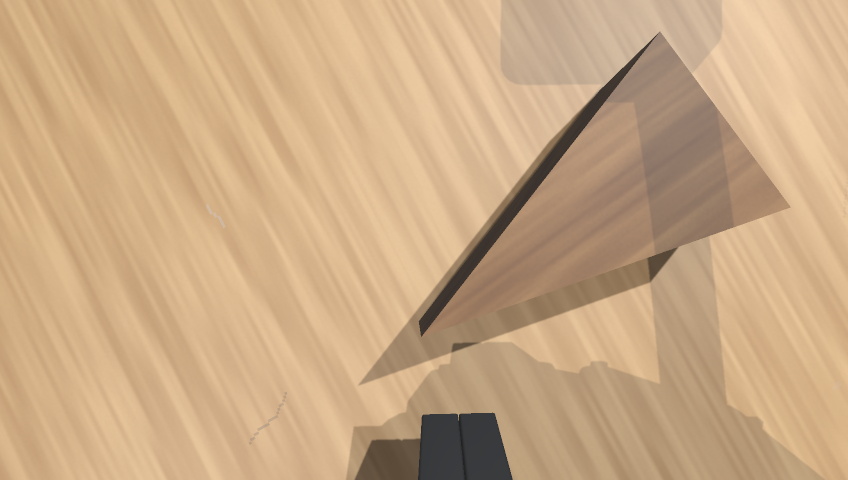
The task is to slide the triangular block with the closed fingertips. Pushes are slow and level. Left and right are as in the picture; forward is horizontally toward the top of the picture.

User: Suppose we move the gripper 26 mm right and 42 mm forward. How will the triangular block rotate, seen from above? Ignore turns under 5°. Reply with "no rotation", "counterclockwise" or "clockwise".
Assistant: clockwise
